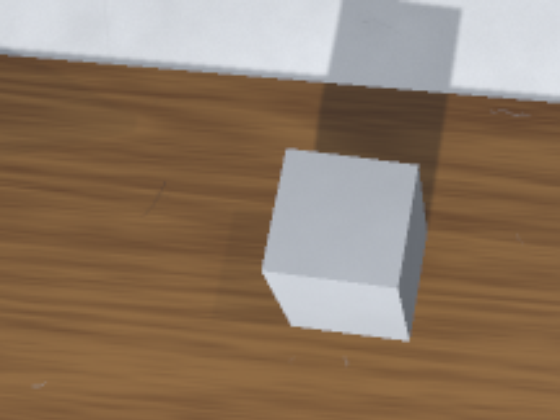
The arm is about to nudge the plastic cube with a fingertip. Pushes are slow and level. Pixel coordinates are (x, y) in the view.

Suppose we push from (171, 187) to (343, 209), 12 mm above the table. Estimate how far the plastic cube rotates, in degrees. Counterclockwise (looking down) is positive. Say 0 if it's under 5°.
-29

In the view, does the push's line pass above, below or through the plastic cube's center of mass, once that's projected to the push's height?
Above it

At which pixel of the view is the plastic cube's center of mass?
(351, 250)
